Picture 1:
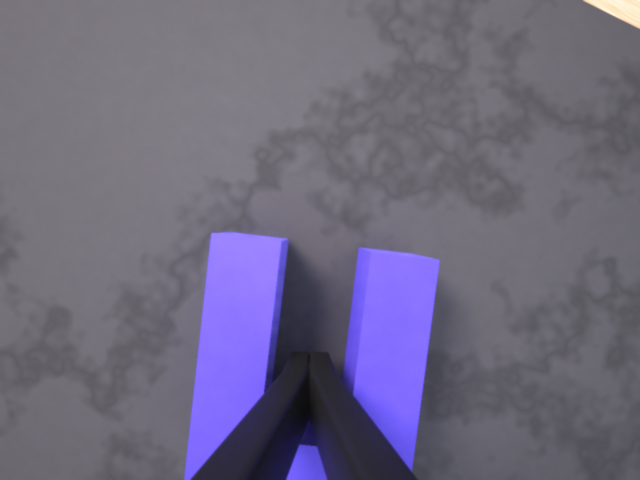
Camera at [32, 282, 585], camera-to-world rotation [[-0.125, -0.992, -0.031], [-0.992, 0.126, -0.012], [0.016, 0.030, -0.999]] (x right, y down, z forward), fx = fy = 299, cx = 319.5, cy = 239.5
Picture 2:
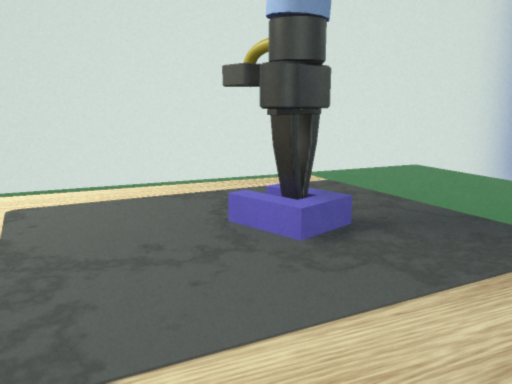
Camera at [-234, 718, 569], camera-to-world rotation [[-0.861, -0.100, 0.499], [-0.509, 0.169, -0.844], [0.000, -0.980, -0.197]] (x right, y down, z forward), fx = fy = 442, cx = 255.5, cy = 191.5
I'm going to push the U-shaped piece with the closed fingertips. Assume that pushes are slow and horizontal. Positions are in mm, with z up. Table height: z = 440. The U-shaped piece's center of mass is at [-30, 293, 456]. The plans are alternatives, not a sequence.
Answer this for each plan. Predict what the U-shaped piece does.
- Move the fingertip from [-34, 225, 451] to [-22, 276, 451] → It slides, and turns counterclockwise by about 10° (seen from above).
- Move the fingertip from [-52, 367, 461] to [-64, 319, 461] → It slides, and turns counterclockwise by about 20° (seen from above).
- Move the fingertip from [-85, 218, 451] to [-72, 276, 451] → It slides, and turns clockwise by about 15° (seen from above).
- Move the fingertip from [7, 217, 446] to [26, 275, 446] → It slides, and turns counterclockwise by about 30° (seen from above).
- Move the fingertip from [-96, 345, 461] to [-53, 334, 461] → It slides, and turns clockwise by about 10° (seen from above).
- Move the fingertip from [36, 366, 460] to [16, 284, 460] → It slides, and turns clockwise by about 30° (seen from above).
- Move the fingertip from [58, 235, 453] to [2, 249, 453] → It slides, and turns clockwise by about 10° (seen from above).
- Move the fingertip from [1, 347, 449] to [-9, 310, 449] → It slides, and turns clockwise by about 10° (seen from above).
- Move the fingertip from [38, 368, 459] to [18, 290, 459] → It slides, and turns clockwise by about 25° (seen from above).
